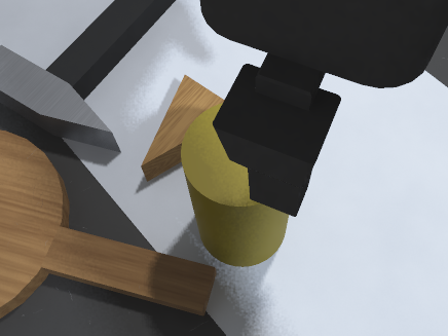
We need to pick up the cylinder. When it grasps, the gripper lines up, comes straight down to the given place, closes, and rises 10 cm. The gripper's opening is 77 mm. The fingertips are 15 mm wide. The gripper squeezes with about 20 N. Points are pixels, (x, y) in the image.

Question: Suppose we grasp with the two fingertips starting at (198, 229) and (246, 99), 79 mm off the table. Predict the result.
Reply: It's held firmly, and lifts cleanly.
